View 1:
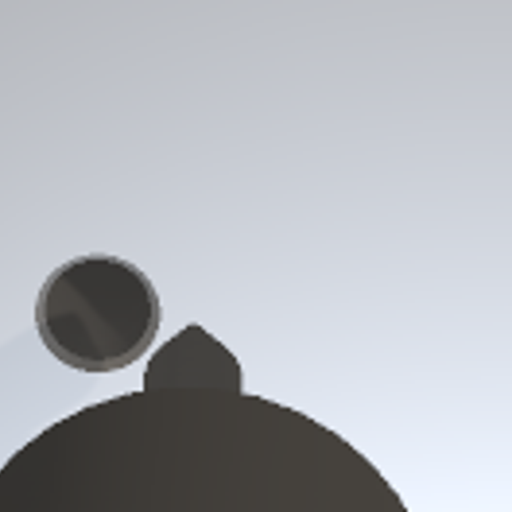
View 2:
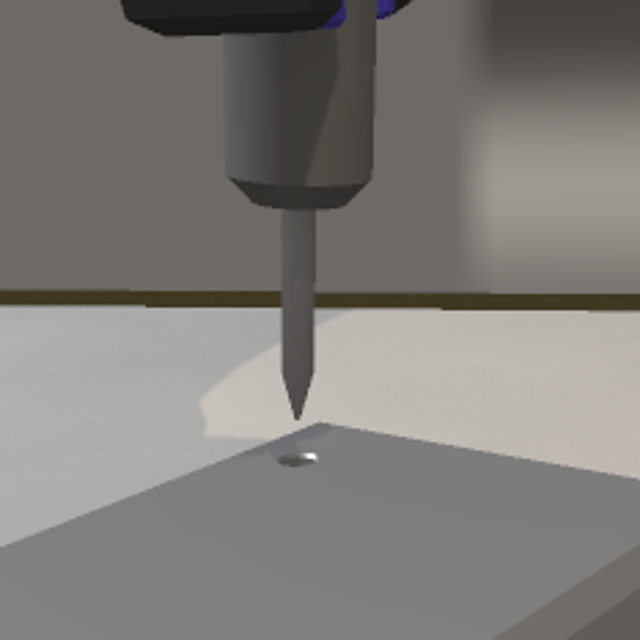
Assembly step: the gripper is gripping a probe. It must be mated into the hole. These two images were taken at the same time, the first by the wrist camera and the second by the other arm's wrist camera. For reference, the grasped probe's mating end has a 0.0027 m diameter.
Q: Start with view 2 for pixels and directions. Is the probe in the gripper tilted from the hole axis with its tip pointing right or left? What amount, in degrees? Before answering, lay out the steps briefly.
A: Tip at [297, 420]
20 mm back along its center line: [299, 163]
If it were straight, that would be at [281, 163]
The difference has a component of 17.7 px right
At about 13.15 px/mm, that's 17.7 / 13.15 = 1.3 mm
Its rear end leans asin(1.3 / 20) = 4° that way, so its tip points left
Answer: Left, 4 degrees
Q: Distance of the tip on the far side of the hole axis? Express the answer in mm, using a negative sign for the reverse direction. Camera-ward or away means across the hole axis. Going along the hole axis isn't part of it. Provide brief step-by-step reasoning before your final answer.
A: View 2: tip at [297, 420], hole at [297, 459]
View 1: tip at [193, 330], hole at [97, 313]
Let g be the gap along the axis, d the offset away from view 2's camera, and s the offset to the right in view 2
s ≈ 0.2 mm
In view 2 it looks 3.2 mm out along the axis: 0.96 g + 0.3 d = 3.2
In view 1 it looks 2.7 mm across the axis (right is positive): -0.91 d - 0.42 s = 2.7
Solving: g = 4.3 mm, d = -3.1 mm
Answer: -3.1
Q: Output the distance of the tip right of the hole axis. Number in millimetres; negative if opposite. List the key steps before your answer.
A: Tip at [297, 420], hole at [297, 459]
Gap along the axis ≈ 4.3 mm
Pushed straight in, it lands at [300, 470]
Its miss has a component of 2.0 px right
Scale that way ≈ 11.91 px/mm
Offset = 2.0 / 11.91 = 0.2 mm
Answer: 0.2
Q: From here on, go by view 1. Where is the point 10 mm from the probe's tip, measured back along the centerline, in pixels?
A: [192, 470]
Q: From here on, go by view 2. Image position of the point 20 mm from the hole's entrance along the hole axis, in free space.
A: [282, 215]
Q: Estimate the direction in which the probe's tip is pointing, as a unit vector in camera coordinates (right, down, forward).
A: [-0.04, 0.90, 0.44]
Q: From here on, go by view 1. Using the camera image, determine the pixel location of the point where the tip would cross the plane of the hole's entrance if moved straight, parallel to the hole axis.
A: [190, 268]
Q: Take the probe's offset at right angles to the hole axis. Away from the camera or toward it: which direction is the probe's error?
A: Toward the camera.
